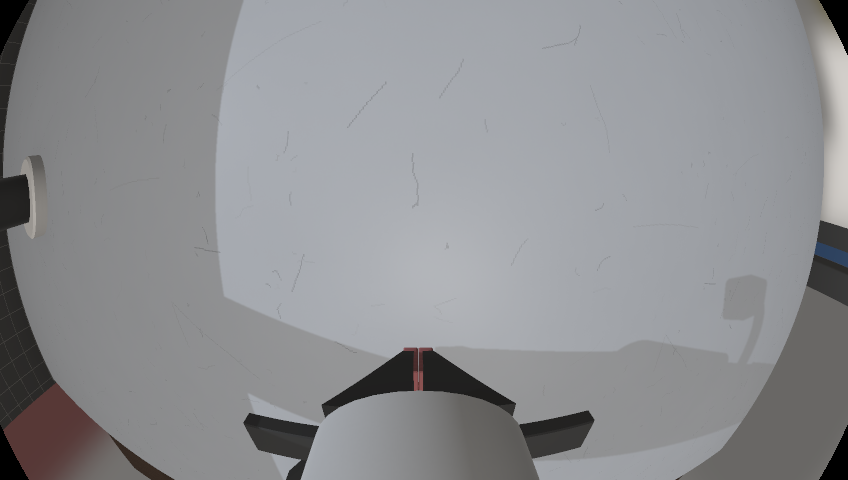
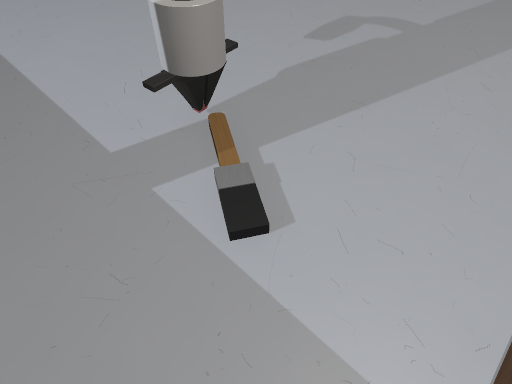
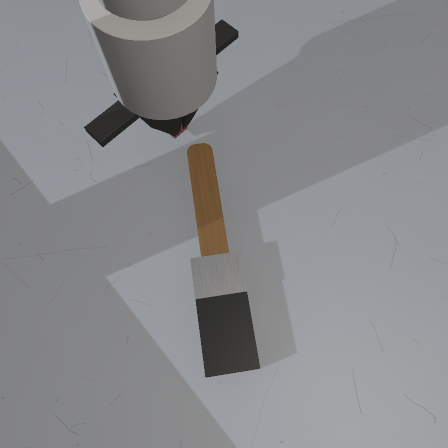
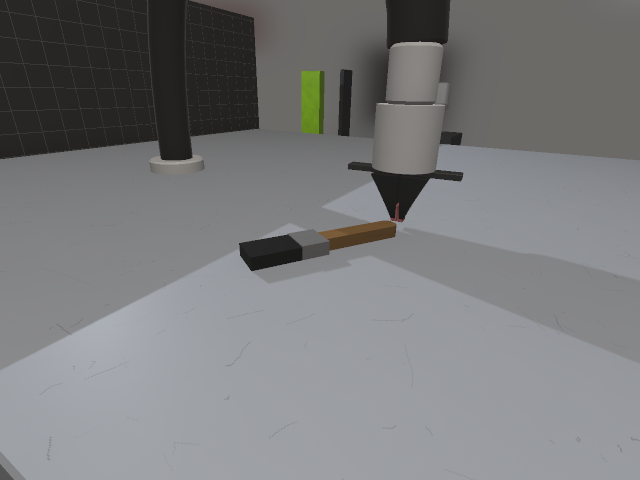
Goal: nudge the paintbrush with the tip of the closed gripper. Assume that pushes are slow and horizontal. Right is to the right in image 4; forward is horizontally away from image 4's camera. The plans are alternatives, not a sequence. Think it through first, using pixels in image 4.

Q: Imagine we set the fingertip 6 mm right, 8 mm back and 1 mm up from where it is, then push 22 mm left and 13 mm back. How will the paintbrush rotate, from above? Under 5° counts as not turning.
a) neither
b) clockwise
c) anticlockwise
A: Center of mass: (318, 242)
Path: (405, 221) to (386, 225)
The line of the push goes through the center of mass.
That leaves almost no lever to turn it.
Answer: a

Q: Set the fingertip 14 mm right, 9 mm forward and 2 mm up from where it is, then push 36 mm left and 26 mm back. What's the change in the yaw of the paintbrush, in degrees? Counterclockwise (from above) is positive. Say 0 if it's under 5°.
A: Center of mass: (318, 242)
Path: (409, 215) to (380, 223)
Looking along the push, its line passes 1 mm left of the center of mass.
That leaves almost no lever to turn it.
Answer: 0

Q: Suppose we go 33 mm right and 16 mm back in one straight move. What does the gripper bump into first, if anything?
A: Path of the gripper's tip: (397, 219) to (433, 225)
Height above the table: 7 mm to 7 mm
Nothing is in the way.
Answer: Nothing

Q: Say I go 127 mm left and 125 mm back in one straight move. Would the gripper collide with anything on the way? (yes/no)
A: Path of the gripper's tip: (397, 219) to (261, 274)
Height above the table: 7 mm to 7 mm
After 15 mm, a finger hits the paintbrush at (389, 220).
Answer: yes

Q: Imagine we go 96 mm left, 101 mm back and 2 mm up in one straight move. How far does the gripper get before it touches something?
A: Path of the gripper's tip: (397, 219) to (303, 258)
Height above the table: 7 mm to 9 mm
After 15 mm, a finger hits the paintbrush at (387, 220).
Answer: About 15 mm
